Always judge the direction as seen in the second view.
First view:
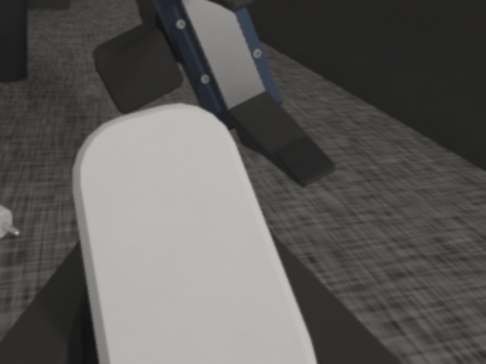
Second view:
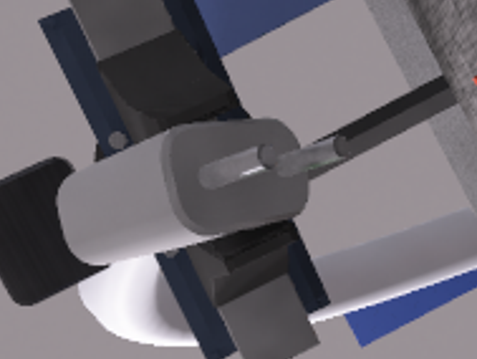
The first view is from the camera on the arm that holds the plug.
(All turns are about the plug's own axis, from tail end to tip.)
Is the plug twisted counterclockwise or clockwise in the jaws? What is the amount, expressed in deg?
15 degrees clockwise
